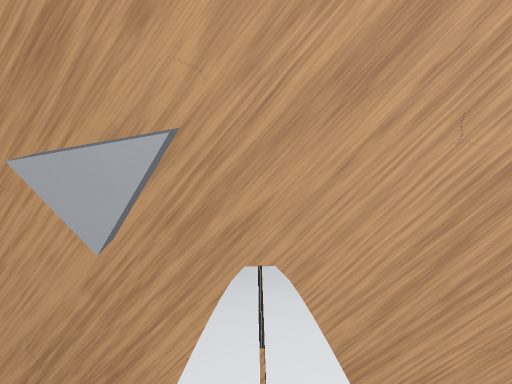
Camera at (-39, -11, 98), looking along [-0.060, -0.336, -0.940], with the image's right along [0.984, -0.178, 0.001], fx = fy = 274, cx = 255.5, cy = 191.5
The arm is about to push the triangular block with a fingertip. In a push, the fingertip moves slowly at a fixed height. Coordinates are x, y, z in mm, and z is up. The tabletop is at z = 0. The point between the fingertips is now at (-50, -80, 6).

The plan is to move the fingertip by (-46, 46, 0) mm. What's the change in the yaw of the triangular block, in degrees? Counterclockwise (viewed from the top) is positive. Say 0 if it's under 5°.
0

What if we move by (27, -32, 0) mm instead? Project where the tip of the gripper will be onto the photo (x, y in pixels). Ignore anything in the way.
(334, 328)

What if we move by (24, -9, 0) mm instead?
(321, 286)
